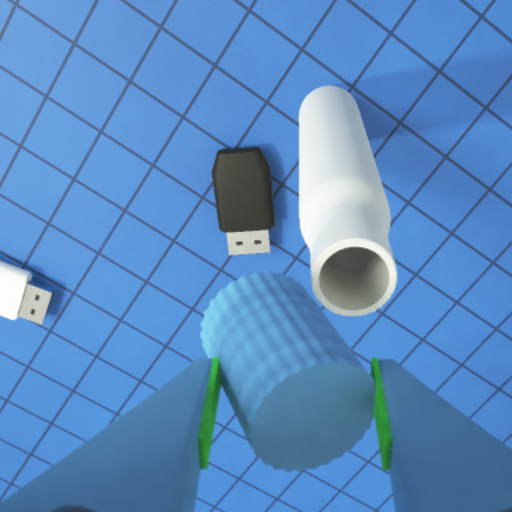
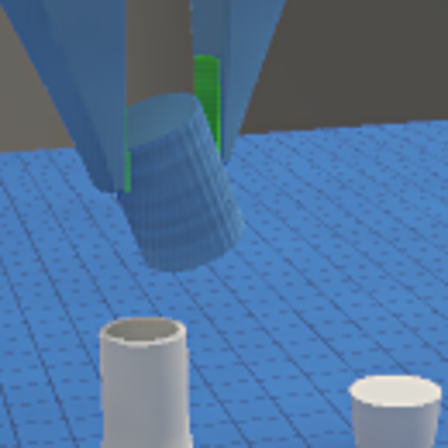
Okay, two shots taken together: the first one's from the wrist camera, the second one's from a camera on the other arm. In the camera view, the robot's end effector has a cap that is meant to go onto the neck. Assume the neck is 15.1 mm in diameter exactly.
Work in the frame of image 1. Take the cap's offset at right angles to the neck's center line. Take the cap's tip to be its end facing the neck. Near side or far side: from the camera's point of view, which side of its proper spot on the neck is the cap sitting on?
Far side
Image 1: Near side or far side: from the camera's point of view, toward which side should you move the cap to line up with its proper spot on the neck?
Near side
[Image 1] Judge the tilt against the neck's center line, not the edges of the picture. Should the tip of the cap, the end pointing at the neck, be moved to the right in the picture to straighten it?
Yes
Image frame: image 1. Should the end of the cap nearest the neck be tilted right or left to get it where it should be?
right
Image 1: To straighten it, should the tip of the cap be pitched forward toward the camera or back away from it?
The tip should be pitched back away from the camera.
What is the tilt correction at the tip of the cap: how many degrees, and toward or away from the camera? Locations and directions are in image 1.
6° away from the camera
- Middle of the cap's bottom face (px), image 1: (257, 323)
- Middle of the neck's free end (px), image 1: (354, 279)
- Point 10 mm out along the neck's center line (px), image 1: (358, 305)
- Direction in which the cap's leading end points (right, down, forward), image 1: [-0.36, -0.53, 0.77]
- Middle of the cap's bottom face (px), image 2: (194, 242)
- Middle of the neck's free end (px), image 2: (142, 329)
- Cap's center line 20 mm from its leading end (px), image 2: (156, 145)
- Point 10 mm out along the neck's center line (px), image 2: (140, 274)
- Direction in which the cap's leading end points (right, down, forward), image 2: [0.35, 0.80, 0.49]
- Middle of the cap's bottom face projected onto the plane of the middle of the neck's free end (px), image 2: (195, 304)
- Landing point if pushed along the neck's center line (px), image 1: (260, 291)
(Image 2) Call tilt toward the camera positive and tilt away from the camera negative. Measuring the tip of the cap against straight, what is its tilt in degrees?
-12°
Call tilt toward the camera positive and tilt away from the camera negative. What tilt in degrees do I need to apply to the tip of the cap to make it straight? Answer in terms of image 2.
+12°
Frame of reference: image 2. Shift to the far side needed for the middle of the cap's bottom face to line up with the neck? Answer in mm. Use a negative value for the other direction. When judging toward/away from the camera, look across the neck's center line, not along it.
-13.6
